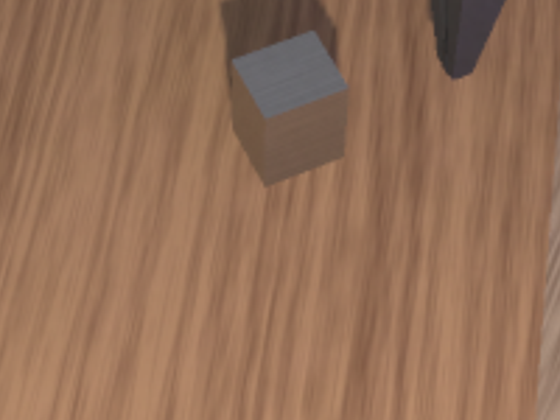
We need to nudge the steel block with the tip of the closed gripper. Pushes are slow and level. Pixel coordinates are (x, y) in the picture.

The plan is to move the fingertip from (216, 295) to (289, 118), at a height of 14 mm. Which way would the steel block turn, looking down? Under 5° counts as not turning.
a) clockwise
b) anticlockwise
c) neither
a
